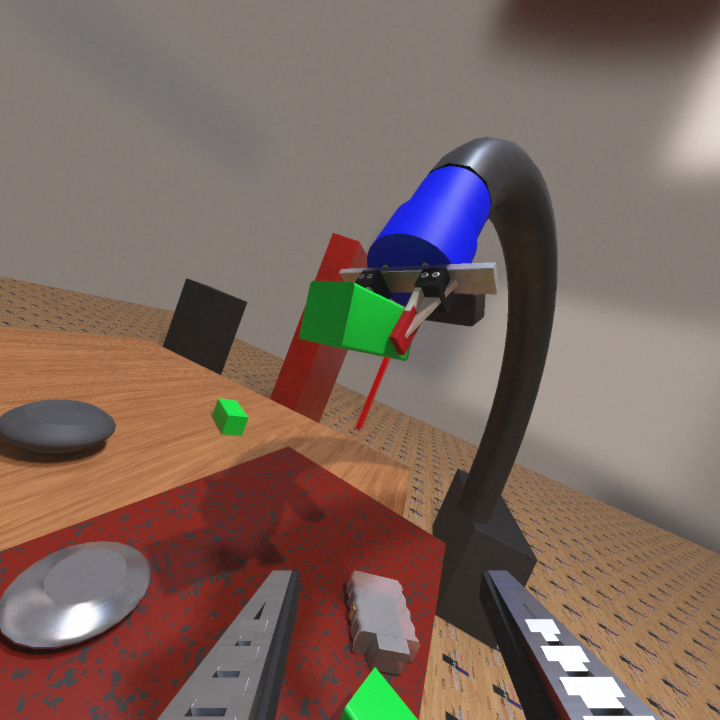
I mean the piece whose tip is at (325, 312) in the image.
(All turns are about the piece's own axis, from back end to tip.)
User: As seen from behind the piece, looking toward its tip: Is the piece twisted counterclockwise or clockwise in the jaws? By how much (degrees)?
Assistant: Counterclockwise, 2 degrees
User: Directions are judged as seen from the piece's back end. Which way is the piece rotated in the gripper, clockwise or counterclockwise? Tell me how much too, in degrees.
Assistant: Counterclockwise, 2 degrees
